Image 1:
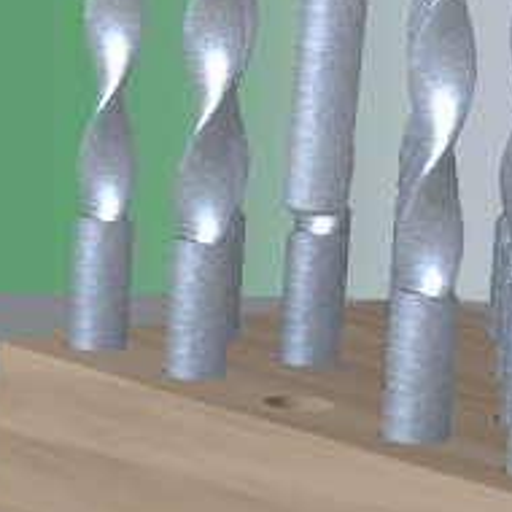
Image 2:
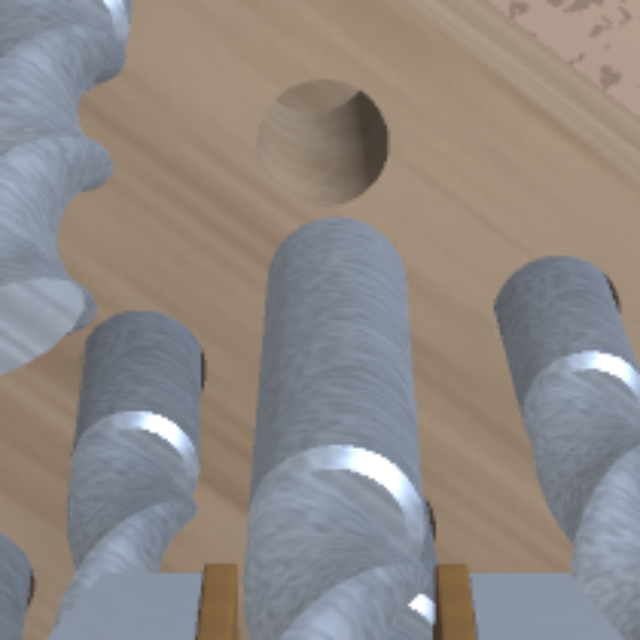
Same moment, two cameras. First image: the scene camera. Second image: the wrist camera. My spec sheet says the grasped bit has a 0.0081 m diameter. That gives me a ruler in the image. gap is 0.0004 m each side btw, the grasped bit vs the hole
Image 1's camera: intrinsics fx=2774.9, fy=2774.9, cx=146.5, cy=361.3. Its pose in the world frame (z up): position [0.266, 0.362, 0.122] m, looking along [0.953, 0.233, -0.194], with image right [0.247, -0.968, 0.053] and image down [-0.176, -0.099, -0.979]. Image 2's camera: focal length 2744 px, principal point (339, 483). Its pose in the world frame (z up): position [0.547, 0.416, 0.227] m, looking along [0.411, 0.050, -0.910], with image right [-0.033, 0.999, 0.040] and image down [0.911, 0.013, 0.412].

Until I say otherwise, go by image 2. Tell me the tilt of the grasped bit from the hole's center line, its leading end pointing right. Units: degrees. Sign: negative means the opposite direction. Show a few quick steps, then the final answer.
Leading end at (336, 279)
30 mm back along its center line: (336, 459)
If it were straight, that would be at (360, 490)
The difference has a component of 20.4 px left
At about 20.47 px/mm, that's 20.4 / 20.47 = 1.0 mm
Its tail end leans asin(1.0 / 30) = 2° that way, so its leading end points right
Answer: 2

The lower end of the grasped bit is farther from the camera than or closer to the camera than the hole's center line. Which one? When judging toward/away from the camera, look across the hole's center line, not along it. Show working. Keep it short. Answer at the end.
Image 2: leading end at (336, 279), hole at (322, 143)
Image 1: leading end at (313, 211), hole at (299, 403)
Let g be the gap along the axis, d the offset away from image 2's camera, and s the offset to the right in image 2
s ≈ -0.1 mm
In image 2 it looks 8.0 mm out along the axis: 0.3 g + 0.95 d = 8.0
In image 1 it looks 23.9 mm out along the axis: 0.98 g + 0.21 d + 0.01 s = 23.9
Solving: g = 24.2 mm, d = 0.8 mm
Answer: farther

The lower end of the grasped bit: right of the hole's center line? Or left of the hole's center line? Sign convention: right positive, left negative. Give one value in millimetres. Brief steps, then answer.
Leading end at (336, 279), hole at (322, 143)
Gap along the axis ≈ 24.3 mm
Pushed straight in, it lands at (322, 155)
Its miss has a component of 1.6 px left
Scale that way ≈ 14.95 px/mm
Offset = 1.6 / 14.95 = 0.1 mm
Answer: -0.1

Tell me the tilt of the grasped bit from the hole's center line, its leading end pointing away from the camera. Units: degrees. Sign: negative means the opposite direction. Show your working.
Leading end at (336, 279)
30 mm back along its center line: (336, 459)
If it were straight, that would be at (360, 490)
The difference has a component of 33.9 px closer to the camera
At about 18.66 px/mm, that's 33.9 / 18.66 = 1.8 mm
Its tail end leans asin(1.8 / 30) = 3° that way, so its leading end points farther from the camera
Answer: 3
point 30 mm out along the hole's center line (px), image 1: (315, 166)
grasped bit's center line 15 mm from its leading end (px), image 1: (325, 91)
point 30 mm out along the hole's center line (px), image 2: (341, 301)
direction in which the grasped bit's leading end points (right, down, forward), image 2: [0.00, -0.36, 0.93]
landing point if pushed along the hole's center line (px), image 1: (301, 402)
